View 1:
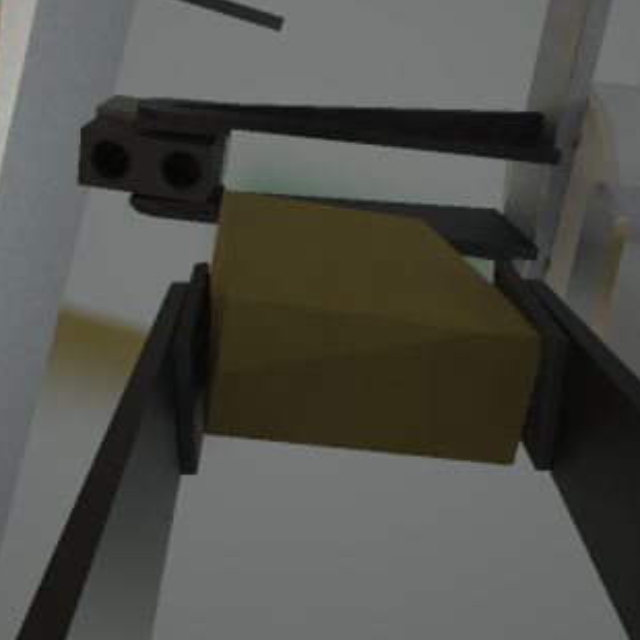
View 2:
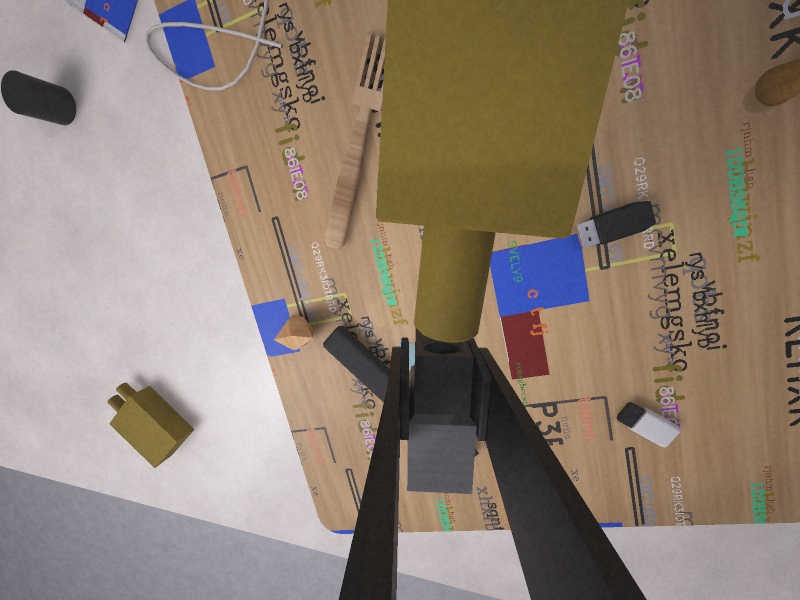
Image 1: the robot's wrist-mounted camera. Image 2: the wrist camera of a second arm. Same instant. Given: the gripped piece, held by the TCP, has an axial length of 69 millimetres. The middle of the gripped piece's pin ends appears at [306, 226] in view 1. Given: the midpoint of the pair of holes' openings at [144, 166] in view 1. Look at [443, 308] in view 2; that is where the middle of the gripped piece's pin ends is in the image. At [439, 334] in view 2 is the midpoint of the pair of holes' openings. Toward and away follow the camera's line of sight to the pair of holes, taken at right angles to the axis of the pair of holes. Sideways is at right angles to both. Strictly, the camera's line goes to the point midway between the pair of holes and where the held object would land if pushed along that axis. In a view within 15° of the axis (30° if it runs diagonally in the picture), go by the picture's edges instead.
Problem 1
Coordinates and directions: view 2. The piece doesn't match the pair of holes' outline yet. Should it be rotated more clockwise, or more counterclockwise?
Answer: It should be rotated more counterclockwise.
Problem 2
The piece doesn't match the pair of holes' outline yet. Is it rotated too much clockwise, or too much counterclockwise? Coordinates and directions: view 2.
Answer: It's rotated too much clockwise.
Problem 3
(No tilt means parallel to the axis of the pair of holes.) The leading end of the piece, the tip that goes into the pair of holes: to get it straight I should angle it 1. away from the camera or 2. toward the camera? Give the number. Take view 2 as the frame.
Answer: 2
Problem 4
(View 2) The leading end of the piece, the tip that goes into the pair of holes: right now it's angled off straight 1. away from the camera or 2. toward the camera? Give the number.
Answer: 1
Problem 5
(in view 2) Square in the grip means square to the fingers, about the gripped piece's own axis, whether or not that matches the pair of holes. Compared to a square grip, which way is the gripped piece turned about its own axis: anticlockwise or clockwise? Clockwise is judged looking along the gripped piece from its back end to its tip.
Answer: Clockwise
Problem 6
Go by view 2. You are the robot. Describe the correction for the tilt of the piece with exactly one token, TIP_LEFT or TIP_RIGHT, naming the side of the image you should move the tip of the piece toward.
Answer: TIP_RIGHT
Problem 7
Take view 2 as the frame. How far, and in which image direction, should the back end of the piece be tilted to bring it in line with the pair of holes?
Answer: 5.2° to the left
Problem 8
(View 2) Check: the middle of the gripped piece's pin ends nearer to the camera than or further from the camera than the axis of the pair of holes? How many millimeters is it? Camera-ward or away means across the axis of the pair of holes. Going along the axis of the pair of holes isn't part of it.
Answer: Nearer, 40 mm
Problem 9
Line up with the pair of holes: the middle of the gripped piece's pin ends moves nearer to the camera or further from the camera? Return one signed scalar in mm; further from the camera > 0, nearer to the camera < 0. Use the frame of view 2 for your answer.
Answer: 40
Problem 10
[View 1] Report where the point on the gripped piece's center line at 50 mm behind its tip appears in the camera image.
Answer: [348, 321]
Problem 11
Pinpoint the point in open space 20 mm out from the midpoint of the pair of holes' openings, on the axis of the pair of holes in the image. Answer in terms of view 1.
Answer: [124, 190]
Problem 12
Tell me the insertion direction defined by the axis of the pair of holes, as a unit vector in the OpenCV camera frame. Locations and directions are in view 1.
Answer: [0.01, -0.29, 0.96]
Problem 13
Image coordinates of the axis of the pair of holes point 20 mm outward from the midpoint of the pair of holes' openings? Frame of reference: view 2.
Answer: [442, 266]
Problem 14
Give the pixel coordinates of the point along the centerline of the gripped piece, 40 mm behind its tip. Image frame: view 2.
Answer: [483, 6]
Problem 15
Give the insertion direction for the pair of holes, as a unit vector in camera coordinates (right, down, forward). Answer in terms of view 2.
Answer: [0.00, 0.97, 0.23]
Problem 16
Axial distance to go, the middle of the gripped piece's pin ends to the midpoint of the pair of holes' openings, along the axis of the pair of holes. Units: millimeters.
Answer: 18 mm
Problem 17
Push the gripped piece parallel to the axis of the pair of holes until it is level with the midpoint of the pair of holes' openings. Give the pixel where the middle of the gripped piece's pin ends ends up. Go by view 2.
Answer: [439, 409]
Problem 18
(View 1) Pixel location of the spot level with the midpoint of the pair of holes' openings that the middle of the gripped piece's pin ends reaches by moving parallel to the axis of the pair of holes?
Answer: [305, 200]
